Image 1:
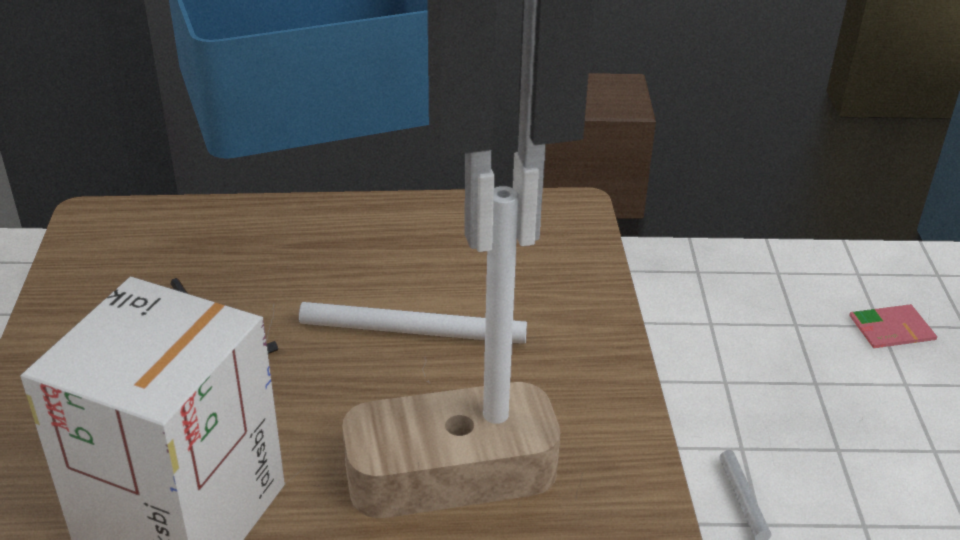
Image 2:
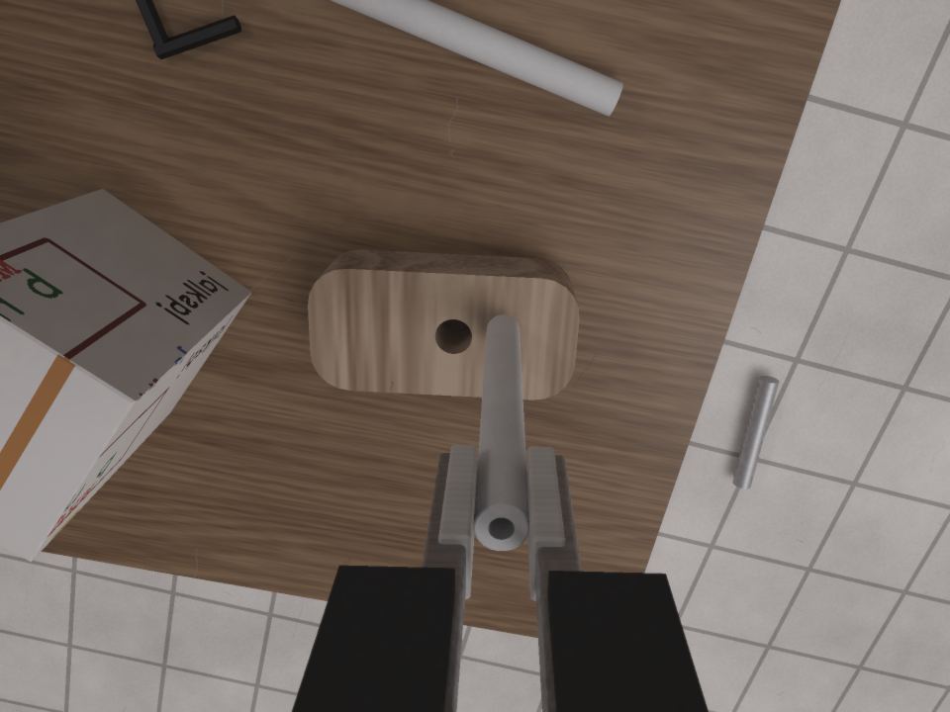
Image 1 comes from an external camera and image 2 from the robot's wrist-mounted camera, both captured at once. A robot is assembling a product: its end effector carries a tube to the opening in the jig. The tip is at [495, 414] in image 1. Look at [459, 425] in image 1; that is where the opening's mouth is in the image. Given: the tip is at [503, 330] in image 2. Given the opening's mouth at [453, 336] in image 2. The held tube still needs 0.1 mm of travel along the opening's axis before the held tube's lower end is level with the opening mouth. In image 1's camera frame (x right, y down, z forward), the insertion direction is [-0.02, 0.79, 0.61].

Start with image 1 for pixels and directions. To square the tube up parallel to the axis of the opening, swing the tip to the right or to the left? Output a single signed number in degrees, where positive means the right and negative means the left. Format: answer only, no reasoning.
0

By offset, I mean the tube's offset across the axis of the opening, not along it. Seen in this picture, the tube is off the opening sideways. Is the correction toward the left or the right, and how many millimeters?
Toward the left, 14.0 mm

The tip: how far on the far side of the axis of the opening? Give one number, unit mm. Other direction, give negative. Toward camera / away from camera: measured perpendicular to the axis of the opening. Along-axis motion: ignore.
6.3
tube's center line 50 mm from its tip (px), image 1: [499, 316]
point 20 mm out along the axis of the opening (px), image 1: [459, 387]
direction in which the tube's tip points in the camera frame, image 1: [-0.02, 0.79, 0.61]
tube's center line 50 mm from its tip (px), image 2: [502, 400]
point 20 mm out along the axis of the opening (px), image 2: [449, 361]
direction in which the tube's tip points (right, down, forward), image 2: [0.03, -0.38, 0.92]
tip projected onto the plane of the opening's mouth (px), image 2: [503, 329]
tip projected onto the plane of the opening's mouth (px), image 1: [495, 414]

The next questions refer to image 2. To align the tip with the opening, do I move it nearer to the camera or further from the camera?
further

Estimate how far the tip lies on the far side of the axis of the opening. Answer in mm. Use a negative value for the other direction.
-3.8
